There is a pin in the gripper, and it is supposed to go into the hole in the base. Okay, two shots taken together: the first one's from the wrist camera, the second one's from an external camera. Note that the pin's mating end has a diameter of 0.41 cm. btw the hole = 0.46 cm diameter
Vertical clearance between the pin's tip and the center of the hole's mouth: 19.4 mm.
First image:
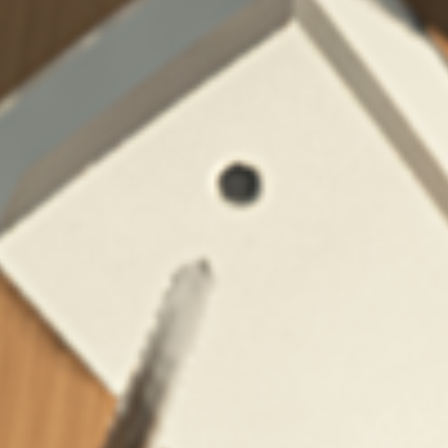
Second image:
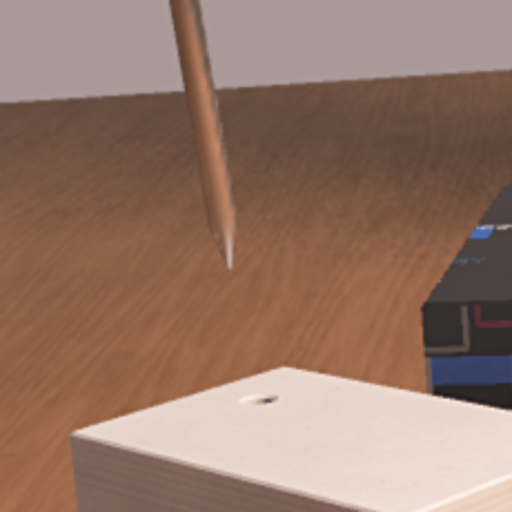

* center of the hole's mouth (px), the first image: (237, 184)
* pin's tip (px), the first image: (203, 260)
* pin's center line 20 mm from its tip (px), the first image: (170, 344)
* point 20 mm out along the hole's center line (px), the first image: (228, 251)
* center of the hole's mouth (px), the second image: (258, 399)
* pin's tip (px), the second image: (230, 268)
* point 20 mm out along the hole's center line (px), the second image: (246, 260)
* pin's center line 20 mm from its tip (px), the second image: (206, 125)
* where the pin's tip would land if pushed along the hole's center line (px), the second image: (242, 403)
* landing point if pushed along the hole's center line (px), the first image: (215, 194)

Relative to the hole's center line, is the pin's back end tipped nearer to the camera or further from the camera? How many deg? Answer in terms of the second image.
0°

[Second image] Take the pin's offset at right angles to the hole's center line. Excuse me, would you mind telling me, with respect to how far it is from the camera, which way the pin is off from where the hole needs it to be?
Too near the camera

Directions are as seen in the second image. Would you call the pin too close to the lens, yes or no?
Yes

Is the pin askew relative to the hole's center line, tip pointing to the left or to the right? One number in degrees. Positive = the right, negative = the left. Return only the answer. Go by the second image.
4

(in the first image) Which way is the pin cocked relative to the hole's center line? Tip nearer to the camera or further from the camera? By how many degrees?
0°
